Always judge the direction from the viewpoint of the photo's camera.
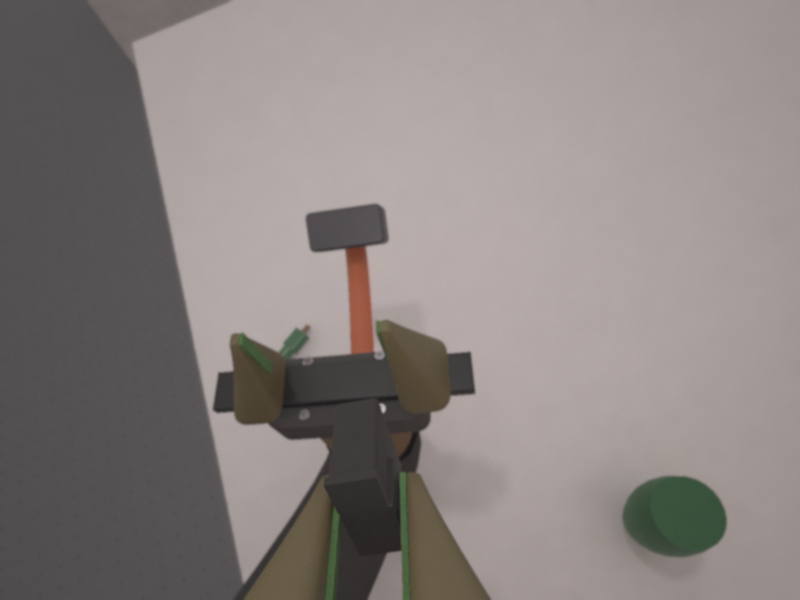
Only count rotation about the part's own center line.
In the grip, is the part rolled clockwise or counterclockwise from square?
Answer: Counterclockwise
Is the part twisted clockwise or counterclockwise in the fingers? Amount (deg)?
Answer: 11.5° counterclockwise
